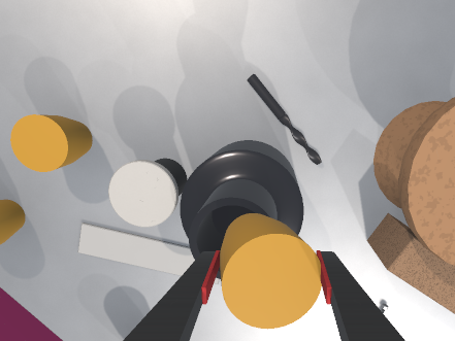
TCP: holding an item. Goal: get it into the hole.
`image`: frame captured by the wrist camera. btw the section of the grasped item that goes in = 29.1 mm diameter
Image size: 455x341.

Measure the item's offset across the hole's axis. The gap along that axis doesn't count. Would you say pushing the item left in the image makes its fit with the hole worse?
No
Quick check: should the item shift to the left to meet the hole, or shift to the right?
It should shift to the left.
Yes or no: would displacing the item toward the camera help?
No
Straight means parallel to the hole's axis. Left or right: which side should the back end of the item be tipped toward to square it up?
Left
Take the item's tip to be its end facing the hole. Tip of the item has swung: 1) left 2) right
1
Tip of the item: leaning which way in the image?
Left
